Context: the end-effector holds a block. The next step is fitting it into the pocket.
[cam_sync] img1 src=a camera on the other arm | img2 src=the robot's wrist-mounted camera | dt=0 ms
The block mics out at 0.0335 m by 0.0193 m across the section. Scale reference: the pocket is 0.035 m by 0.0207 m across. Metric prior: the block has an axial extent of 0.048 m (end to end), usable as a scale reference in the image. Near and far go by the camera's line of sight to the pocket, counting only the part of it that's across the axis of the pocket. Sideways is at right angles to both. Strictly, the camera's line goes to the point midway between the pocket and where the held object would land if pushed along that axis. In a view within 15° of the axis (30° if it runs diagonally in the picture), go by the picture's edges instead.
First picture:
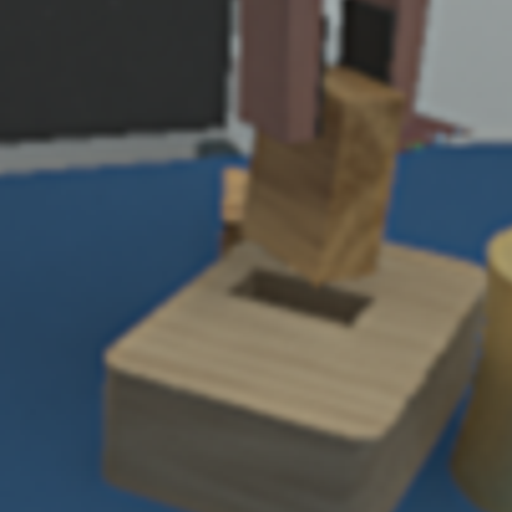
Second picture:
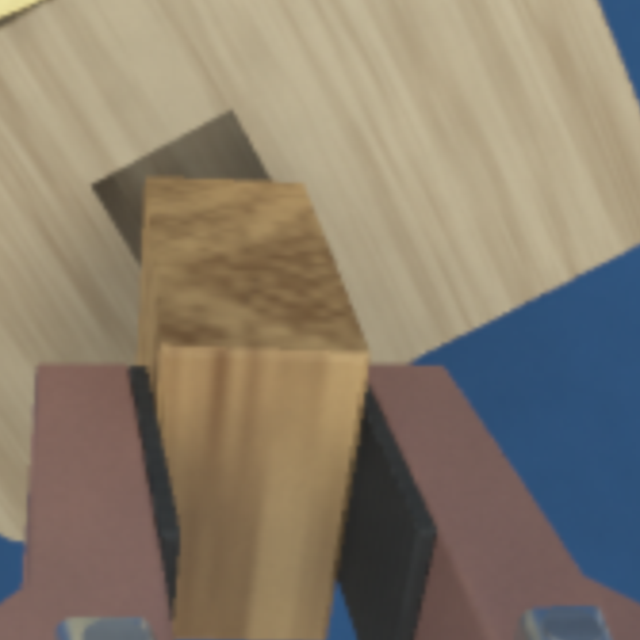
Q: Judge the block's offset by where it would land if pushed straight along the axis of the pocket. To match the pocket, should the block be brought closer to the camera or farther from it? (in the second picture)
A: Closer

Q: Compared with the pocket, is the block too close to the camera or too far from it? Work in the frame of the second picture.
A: Too far

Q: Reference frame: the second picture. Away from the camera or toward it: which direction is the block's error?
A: Away from the camera.

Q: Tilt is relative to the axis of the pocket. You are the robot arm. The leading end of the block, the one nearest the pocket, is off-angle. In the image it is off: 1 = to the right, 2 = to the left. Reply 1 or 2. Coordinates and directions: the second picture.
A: 1

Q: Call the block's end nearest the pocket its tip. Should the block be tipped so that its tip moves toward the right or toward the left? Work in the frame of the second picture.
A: Its tip should move toward the left.

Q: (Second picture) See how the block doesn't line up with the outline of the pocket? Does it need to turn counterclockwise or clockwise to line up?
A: counterclockwise

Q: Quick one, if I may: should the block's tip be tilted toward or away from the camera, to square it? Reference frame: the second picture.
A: Toward

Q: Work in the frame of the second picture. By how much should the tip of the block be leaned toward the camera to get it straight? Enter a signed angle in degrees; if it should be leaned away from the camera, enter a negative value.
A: 2°

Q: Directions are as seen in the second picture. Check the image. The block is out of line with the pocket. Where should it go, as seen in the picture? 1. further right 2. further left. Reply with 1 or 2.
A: 1

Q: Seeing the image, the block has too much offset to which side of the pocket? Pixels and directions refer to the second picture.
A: The left

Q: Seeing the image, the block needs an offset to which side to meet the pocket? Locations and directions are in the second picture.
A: The right
